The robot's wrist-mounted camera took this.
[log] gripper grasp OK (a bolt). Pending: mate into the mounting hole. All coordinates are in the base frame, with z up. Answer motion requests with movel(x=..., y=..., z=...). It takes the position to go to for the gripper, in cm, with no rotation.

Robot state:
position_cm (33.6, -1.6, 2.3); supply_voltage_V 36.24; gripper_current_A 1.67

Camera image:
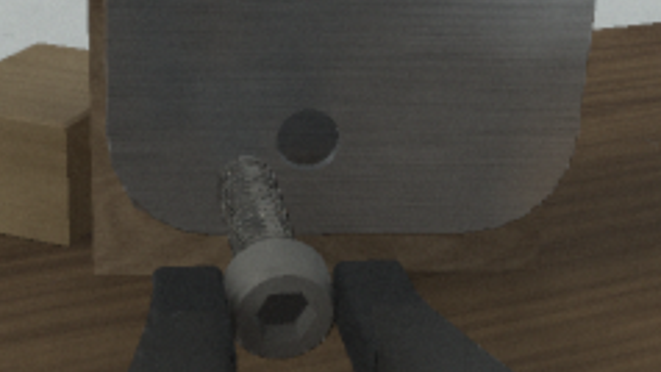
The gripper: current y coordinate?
-1.6 cm

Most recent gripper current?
1.67 A
